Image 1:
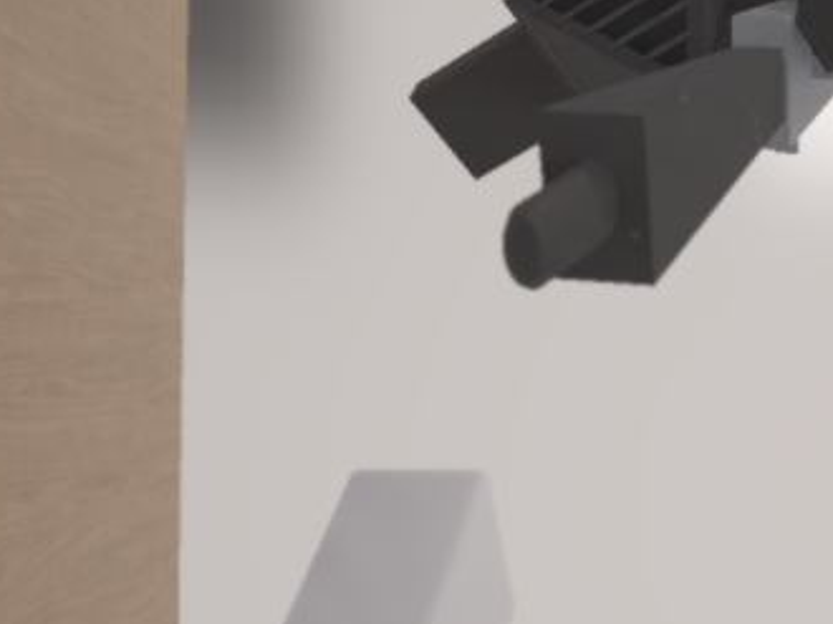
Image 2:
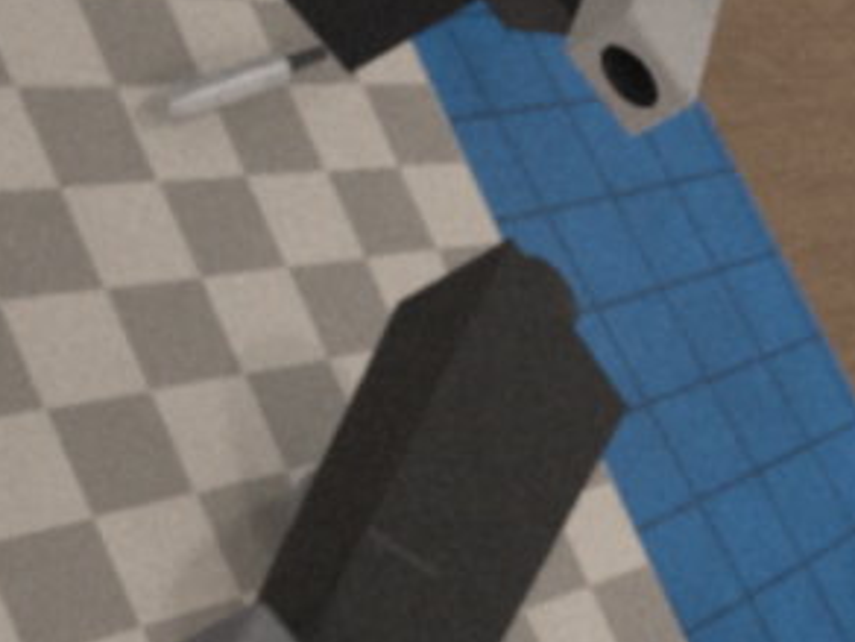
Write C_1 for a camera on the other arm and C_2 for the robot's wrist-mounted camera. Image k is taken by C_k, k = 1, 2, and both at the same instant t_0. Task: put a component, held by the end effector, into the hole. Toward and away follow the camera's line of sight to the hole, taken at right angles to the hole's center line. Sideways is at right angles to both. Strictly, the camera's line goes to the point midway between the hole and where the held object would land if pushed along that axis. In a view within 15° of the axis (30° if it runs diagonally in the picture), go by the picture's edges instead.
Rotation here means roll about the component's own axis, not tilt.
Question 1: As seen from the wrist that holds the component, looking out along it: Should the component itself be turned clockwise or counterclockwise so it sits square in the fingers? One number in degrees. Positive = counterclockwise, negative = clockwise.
-30
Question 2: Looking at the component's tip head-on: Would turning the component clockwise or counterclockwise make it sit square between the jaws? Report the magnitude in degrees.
counterclockwise, 30°
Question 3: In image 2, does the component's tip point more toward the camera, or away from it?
away
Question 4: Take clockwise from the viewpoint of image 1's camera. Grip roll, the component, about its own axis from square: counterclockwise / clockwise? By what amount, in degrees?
clockwise, 30°
